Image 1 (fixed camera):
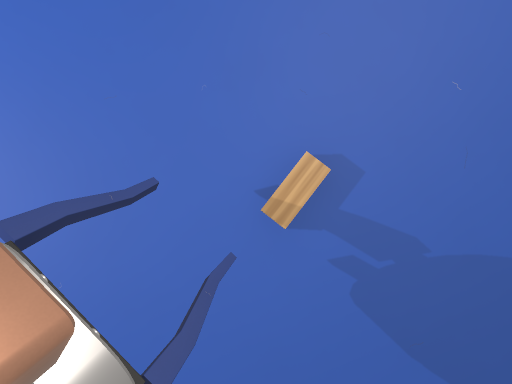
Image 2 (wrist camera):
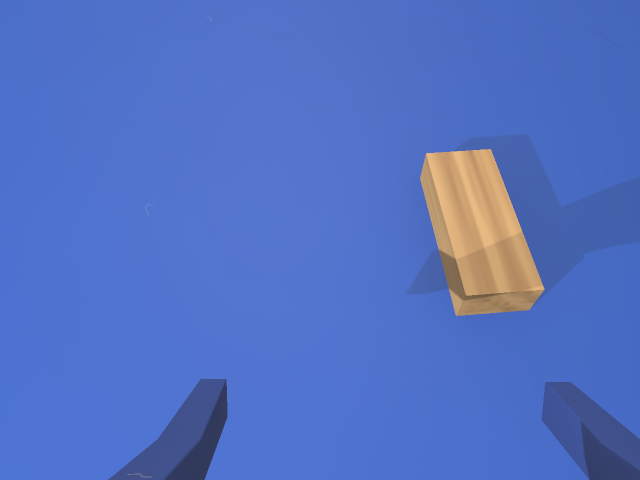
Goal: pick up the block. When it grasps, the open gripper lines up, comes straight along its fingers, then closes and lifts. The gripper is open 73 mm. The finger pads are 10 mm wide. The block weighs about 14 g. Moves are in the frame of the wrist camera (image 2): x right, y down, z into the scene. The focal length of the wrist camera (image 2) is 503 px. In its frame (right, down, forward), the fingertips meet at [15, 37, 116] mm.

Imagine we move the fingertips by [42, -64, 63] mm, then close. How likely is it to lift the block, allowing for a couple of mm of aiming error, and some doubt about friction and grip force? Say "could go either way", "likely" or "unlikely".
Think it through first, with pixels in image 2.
Open fingertips: [377, 164] and [582, 165]
Their height above the table: 24 mm
Way in: clear.
Between the pads: nothing. They close 8 mm short of it.
Answer: unlikely

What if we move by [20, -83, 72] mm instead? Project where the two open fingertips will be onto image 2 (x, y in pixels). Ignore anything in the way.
[316, 115] and [511, 116]

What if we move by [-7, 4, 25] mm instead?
[219, 384] and [479, 387]

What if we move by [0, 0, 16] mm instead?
[238, 379] and [516, 382]
